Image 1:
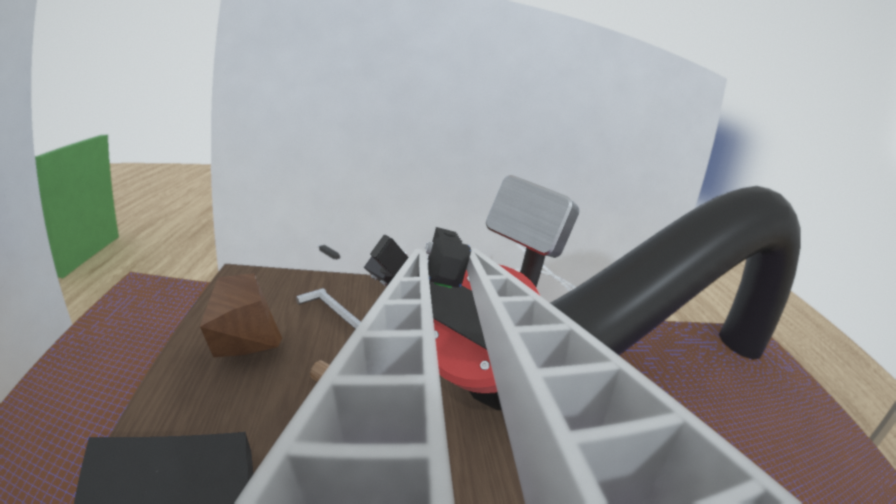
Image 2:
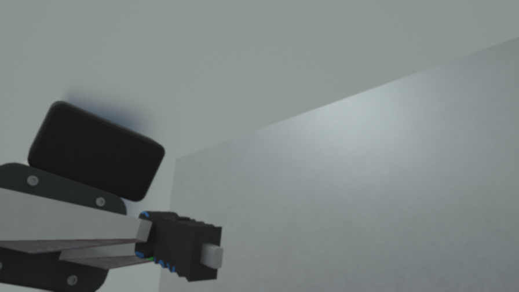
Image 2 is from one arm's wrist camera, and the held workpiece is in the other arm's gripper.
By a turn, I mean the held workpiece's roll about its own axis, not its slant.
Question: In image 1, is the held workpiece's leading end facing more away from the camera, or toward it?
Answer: Away
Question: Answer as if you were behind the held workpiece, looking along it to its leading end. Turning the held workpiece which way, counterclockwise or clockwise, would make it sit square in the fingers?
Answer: Counterclockwise
